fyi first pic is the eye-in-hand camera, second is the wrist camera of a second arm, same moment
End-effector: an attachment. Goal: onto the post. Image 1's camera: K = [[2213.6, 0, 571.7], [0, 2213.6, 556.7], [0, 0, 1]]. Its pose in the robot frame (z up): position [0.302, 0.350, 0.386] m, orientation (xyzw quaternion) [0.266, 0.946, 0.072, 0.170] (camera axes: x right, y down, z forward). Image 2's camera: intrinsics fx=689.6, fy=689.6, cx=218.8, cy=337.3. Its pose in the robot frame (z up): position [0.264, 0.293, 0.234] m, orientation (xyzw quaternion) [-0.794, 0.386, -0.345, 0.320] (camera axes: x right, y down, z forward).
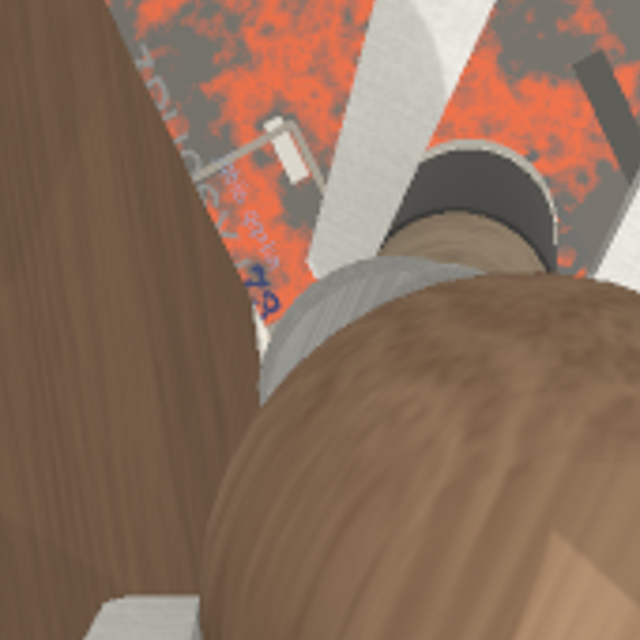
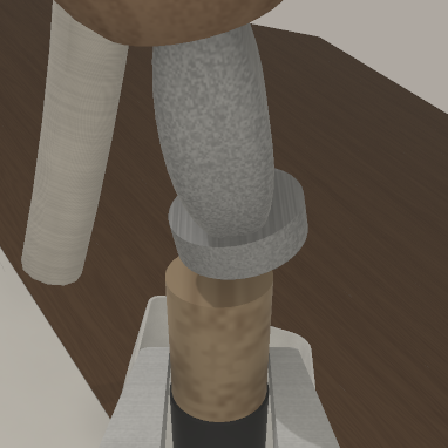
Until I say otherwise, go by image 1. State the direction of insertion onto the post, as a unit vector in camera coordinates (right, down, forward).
[-0.02, -0.31, 0.95]
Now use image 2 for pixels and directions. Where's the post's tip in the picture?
(219, 274)
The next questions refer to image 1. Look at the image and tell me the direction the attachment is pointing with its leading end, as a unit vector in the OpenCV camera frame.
[-0.23, -0.31, 0.92]
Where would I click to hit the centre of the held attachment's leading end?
(393, 388)
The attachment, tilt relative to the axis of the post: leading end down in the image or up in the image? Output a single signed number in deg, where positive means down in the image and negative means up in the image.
0
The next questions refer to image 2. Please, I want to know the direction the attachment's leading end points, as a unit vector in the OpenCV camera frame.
[0.19, 0.69, 0.69]
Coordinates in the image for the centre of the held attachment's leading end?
(242, 236)
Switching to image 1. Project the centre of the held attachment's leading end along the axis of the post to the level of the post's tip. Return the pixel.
(398, 369)
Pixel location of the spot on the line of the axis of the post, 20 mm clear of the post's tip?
(438, 420)
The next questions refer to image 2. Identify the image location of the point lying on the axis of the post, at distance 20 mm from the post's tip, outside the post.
(219, 193)
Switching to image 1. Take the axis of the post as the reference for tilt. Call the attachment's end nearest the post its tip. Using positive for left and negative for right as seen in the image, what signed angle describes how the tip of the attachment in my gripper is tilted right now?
12°
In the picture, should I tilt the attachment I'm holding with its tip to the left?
No
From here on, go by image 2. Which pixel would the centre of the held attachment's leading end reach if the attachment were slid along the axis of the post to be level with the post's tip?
(241, 270)
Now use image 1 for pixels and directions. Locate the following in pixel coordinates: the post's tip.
(446, 374)
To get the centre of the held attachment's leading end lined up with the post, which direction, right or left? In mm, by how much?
Right, 5.2 mm
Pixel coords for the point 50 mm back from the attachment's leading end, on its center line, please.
(482, 528)
